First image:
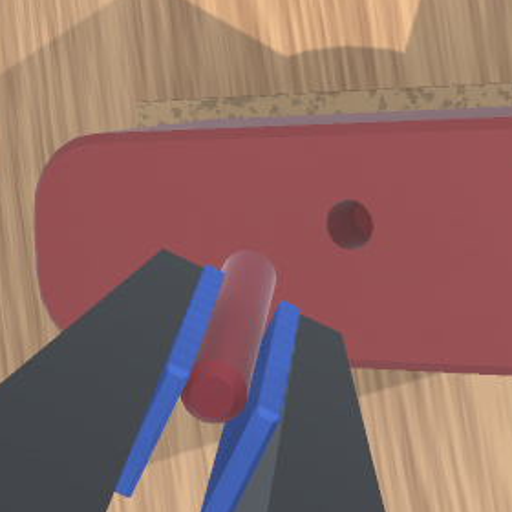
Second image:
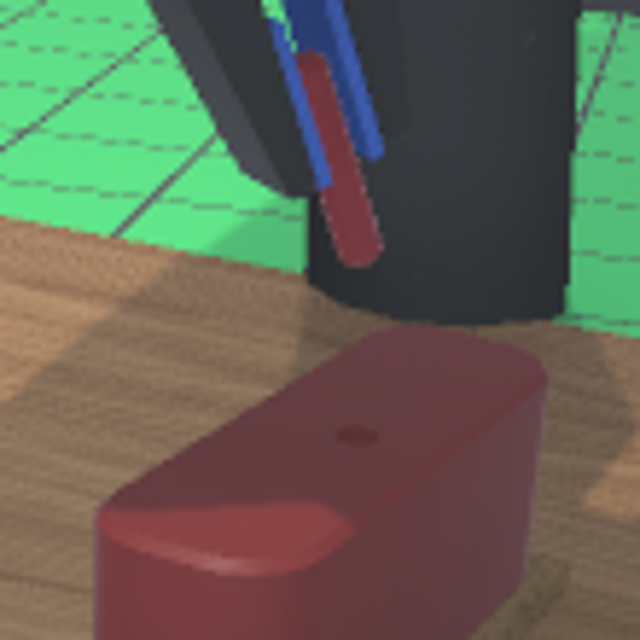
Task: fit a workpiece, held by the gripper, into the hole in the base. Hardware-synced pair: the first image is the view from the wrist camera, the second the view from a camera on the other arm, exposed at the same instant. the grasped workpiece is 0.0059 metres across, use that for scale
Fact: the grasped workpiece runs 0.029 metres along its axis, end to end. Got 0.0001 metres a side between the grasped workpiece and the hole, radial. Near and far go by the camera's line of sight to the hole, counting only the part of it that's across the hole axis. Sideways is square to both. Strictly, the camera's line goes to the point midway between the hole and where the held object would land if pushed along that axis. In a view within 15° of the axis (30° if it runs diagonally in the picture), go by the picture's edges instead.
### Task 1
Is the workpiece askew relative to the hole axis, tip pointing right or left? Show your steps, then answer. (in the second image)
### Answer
Tip at (363, 259)
20 mm back along its center line: (320, 122)
If it were straight, that would be at (375, 105)
The difference has a component of 52.8 px left
At about 7.94 px/mm, that's 52.8 / 7.94 = 6.6 mm
Its rear end leans asin(6.6 / 20) = 19° that way, so its tip points right
Final answer: right
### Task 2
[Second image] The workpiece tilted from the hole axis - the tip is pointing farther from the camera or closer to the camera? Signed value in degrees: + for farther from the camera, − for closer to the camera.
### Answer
13
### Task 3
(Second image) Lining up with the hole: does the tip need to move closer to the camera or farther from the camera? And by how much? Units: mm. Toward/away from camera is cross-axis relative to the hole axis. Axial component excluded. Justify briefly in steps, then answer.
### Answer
The second image: tip at (363, 259), hole at (356, 436)
The first image: tip at (249, 272), hole at (349, 224)
Let g be the gap along the axis, d the offset away from the second image's camera, and s the offset to the right in the second image
s ≈ -1.0 mm
In the second image it looks 23.0 mm out along the axis: 0.93 g + 0.37 d = 23.0
In the first image it looks 11.9 mm out along the axis: 0.41 g + 0.91 d + 0.12 s = 11.9
Solving: g = 23.7 mm, d = 2.5 mm
Final answer: 2.5 mm closer
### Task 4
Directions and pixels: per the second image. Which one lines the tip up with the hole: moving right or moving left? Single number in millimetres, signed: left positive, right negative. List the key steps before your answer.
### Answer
Tip at (363, 259), hole at (356, 436)
Gap along the axis ≈ 23.8 mm
Pushed straight in, it lands at (349, 428)
Its miss has a component of 7.5 px left
Scale that way ≈ 7.34 px/mm
Offset = 7.5 / 7.34 = 1.0 mm
Final answer: -1.0
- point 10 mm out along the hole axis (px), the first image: (316, 236)
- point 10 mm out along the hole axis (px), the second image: (362, 366)
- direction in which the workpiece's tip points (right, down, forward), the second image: [0.27, 0.73, 0.63]
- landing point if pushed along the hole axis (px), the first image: (336, 241)
